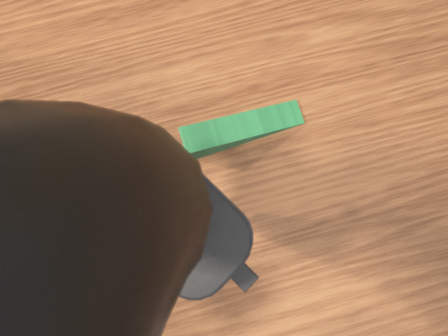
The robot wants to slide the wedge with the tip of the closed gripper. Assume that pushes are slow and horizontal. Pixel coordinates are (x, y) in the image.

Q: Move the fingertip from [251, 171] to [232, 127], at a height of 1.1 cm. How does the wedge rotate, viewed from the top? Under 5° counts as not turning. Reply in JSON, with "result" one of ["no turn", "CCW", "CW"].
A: {"result": "CCW"}
